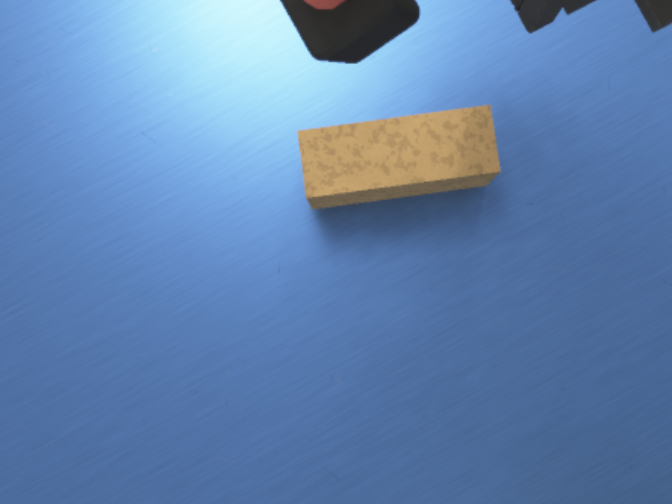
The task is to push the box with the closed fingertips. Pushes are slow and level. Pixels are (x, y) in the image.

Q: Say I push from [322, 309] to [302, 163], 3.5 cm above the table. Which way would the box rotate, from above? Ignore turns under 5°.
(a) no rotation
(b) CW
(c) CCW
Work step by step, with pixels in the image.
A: In the image, it goes mostly up.
The center of mass is at [396, 159]. Projected to the push's height, it's at [397, 154].
The push's line passes left of the center of mass.
Pushing up, left of the center of mass, turns it clockwise.
Answer: b
